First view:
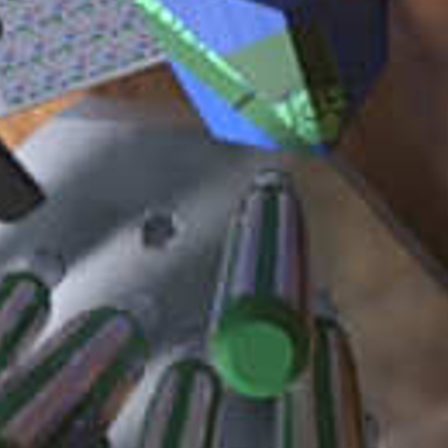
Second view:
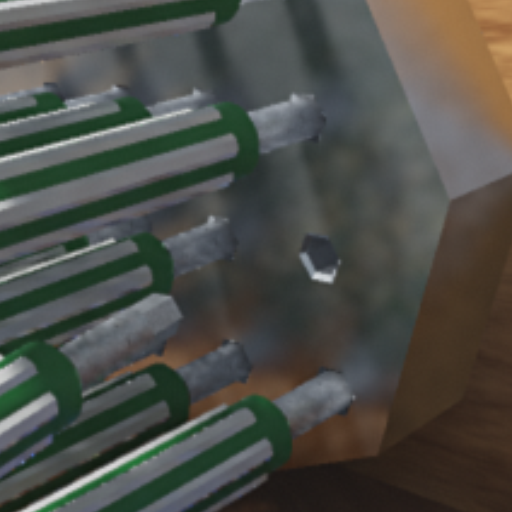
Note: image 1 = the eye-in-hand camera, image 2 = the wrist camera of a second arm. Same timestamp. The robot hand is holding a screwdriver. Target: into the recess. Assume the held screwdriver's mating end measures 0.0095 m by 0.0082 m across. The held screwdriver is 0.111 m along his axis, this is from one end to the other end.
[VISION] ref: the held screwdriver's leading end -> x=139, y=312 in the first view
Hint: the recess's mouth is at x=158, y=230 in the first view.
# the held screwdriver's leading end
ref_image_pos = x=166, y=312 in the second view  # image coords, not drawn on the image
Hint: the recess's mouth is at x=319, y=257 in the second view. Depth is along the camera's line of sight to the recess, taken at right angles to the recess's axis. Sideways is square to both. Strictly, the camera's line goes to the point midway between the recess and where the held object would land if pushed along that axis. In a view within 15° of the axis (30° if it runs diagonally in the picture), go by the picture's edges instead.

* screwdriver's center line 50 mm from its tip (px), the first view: x=85, y=374
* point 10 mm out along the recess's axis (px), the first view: x=152, y=242
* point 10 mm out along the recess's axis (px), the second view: x=290, y=270
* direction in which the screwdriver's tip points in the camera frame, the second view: [0.57, -0.22, 0.79]
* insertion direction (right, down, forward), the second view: [0.71, -0.18, 0.68]
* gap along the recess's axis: 42.6 mm
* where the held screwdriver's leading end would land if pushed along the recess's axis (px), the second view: x=302, y=254
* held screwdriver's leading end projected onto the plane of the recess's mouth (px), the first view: x=164, y=249

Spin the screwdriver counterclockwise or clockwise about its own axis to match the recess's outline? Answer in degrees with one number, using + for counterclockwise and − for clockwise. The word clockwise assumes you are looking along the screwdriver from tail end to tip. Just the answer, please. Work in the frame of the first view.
3

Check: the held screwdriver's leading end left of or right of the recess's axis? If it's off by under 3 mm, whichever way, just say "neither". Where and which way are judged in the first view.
right

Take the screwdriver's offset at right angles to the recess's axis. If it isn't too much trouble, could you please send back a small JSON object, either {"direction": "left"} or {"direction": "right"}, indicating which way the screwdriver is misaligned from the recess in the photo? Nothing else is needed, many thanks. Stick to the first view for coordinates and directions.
{"direction": "right"}

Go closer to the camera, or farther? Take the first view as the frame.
Closer.

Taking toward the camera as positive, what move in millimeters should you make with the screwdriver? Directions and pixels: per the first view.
4.0 mm

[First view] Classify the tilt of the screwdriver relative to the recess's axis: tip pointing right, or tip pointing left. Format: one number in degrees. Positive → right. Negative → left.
6

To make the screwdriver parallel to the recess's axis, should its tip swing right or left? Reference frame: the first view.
left

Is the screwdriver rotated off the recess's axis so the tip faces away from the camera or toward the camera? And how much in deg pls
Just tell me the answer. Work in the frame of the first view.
away, 9°

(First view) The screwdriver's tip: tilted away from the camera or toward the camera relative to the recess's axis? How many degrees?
away, 9°
